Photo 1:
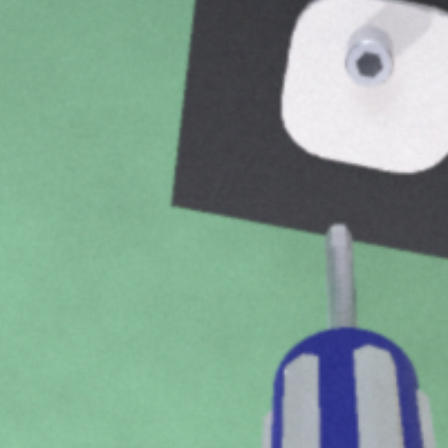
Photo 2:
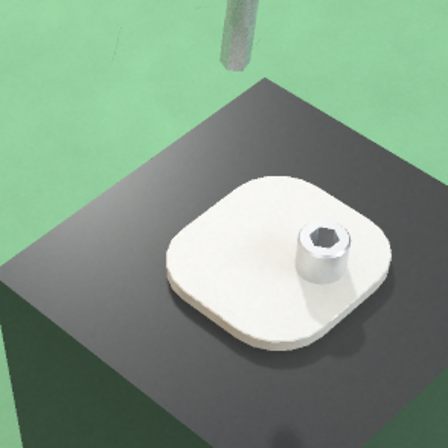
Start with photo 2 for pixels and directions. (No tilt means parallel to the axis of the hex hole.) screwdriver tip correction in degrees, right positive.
4.0
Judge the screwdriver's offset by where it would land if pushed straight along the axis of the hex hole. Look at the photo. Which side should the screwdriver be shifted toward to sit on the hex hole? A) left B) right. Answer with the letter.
B
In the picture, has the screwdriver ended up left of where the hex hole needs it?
Yes
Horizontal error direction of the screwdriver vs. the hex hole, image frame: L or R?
L
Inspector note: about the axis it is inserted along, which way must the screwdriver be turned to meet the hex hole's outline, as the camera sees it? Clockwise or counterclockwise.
clockwise
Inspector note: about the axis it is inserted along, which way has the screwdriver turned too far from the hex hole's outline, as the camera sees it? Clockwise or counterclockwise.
counterclockwise
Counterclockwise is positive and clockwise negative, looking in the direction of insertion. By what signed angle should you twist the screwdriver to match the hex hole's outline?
-12.3°
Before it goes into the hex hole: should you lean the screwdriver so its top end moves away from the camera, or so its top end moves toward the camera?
away
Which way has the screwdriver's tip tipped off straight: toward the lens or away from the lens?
Away from the lens, by 4.8°.
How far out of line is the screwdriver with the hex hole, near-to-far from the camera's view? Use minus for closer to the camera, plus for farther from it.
+15.0 mm
